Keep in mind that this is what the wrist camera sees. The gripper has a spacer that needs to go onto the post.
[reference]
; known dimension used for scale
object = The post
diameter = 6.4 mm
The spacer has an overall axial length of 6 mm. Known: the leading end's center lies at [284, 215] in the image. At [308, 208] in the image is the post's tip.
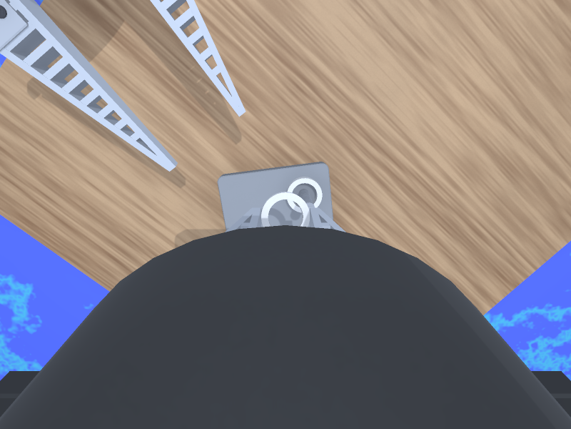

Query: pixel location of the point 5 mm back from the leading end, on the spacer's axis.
[285, 216]
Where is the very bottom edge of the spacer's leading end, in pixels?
[285, 238]
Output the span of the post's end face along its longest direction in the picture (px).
12
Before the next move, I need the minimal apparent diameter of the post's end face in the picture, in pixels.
12
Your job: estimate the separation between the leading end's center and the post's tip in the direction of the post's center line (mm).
23.2
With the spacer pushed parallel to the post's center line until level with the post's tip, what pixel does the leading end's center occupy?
[283, 203]
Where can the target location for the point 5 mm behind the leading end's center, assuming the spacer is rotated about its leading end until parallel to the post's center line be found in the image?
[285, 218]
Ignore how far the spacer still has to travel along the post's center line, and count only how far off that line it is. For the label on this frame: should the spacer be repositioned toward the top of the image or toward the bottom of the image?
Bottom
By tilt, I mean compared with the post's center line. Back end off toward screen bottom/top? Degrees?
Toward screen top, 9°
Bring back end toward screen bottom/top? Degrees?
Toward screen bottom, 9°
